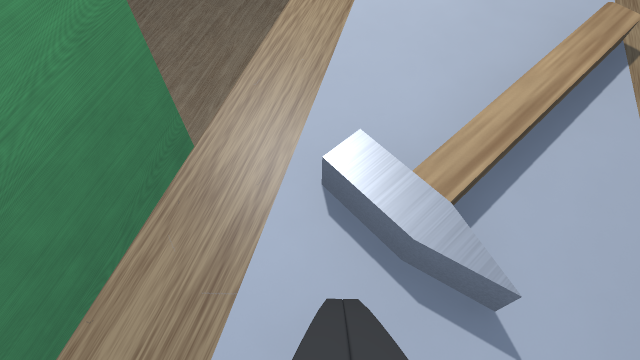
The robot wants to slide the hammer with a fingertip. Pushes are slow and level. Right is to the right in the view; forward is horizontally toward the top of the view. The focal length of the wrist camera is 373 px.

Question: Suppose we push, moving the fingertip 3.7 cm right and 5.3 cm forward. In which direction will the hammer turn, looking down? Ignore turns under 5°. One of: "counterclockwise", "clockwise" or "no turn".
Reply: no turn
